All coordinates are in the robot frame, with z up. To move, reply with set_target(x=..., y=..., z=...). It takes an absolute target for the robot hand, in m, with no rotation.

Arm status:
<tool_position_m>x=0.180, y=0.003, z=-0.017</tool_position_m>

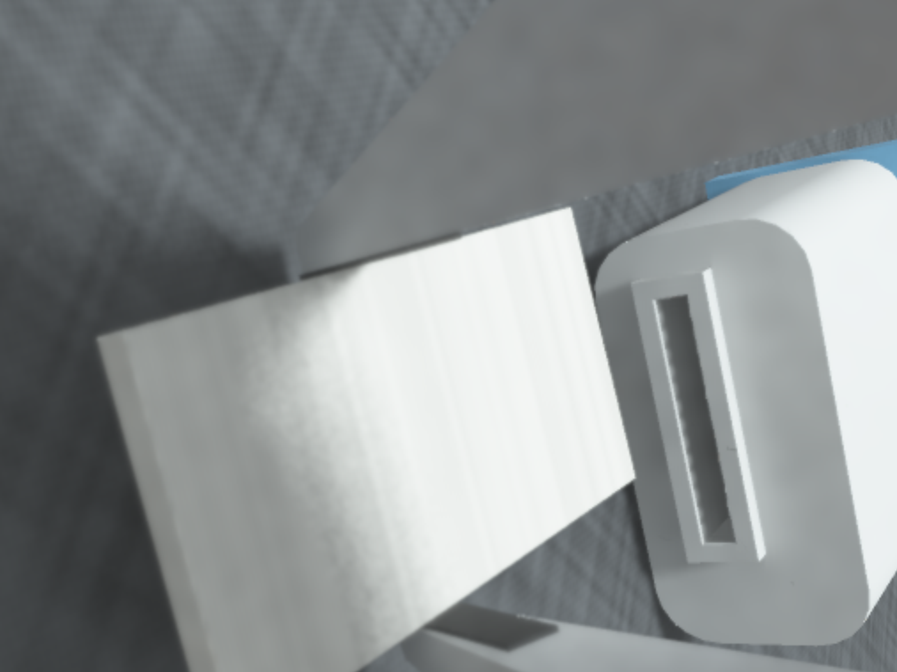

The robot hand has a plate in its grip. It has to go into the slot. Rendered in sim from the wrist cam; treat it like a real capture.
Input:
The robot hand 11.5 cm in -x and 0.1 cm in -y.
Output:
set_target(x=0.065, y=0.002, z=-0.017)
